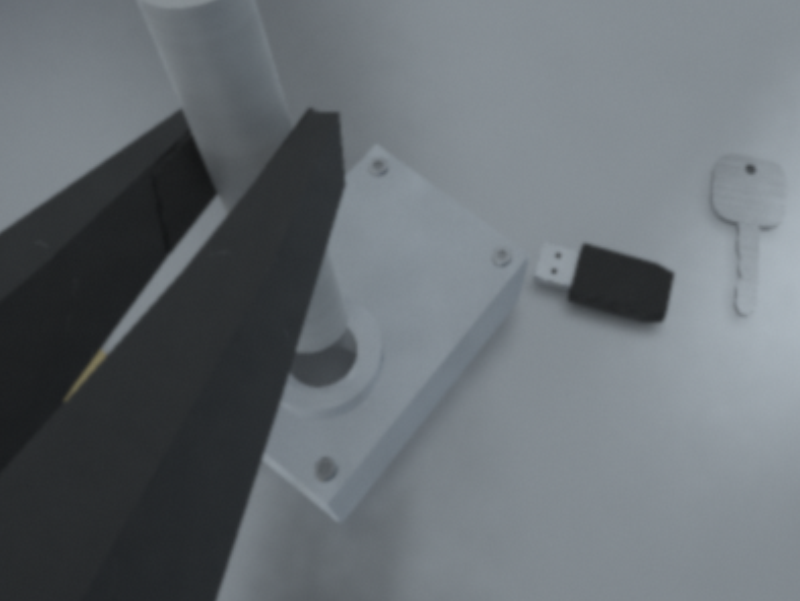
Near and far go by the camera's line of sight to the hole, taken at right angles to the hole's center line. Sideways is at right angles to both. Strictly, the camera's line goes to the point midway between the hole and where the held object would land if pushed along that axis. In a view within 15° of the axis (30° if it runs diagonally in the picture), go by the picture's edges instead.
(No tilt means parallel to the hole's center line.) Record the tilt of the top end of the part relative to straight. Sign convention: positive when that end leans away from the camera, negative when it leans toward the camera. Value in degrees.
15°

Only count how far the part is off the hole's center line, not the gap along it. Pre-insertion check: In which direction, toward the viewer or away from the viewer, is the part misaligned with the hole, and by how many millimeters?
Away from the viewer, 2 mm
